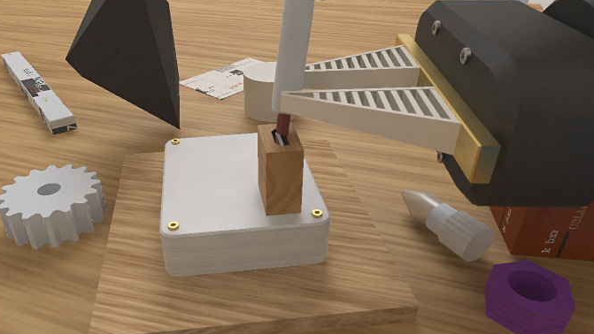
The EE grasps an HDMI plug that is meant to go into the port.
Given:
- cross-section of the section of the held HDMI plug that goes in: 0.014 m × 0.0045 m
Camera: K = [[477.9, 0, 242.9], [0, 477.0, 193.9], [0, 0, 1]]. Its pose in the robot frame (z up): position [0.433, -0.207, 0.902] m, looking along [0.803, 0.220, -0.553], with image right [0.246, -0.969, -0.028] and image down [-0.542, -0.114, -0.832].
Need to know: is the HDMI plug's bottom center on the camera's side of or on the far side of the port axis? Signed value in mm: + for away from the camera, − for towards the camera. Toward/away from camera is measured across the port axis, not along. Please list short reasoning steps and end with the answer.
Bottom at (281, 129), port at (279, 136)
Gap along the axis ≈ 1.2 mm
Pushed straight in, it lands at (281, 132)
Its miss has a component of 4.5 px away from the camera
Scale that way ≈ 1.16 px/mm
Offset = 4.5 / 1.16 = 3.9 mm
Answer: +3.9
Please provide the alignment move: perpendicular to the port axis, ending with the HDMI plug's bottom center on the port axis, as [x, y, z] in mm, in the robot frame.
[-3.9, 0.1, 0.0]
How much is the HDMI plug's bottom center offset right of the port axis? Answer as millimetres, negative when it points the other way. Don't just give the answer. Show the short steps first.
Bottom at (281, 129), port at (279, 136)
Gap along the axis ≈ 1.2 mm
Pushed straight in, it lands at (281, 132)
Its miss has a component of 1.9 px right
Scale that way ≈ 2.59 px/mm
Offset = 1.9 / 2.59 = 0.7 mm
Answer: +0.7
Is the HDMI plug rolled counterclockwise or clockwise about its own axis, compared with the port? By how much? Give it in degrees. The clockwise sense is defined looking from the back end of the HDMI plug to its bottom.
Clockwise, 10°
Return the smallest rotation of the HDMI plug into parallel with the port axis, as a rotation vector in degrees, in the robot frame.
[-5, -8, 0]
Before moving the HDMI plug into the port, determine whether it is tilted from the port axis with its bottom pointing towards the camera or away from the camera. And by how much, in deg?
Towards, 7°
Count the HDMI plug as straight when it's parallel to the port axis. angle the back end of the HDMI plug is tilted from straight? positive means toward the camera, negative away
-7°
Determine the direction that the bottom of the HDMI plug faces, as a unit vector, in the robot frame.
[-0.14, 0.09, -0.99]
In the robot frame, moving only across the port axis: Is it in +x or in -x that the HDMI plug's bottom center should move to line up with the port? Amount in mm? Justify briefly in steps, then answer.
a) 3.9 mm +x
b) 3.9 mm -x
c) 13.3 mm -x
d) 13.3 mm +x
Move right ≈ -0.7 mm, along [0.18, -0.98, 0.00]
Move away from the camera ≈ -3.9 mm, along [0.98, 0.18, 0.00]
x: -0.7 × 0.18 + -3.9 × 0.98 = -3.9 mm
Answer: b
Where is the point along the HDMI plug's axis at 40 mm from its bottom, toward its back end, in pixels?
(296, 21)
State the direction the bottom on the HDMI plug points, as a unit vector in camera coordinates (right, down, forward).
[-0.09, 0.89, 0.45]
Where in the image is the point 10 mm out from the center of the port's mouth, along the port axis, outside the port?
(280, 112)
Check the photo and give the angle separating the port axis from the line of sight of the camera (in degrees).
63°
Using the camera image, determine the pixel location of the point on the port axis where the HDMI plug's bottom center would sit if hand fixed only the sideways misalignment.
(279, 134)
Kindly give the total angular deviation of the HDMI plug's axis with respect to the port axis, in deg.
10°
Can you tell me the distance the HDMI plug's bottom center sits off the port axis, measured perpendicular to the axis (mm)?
3.9 mm
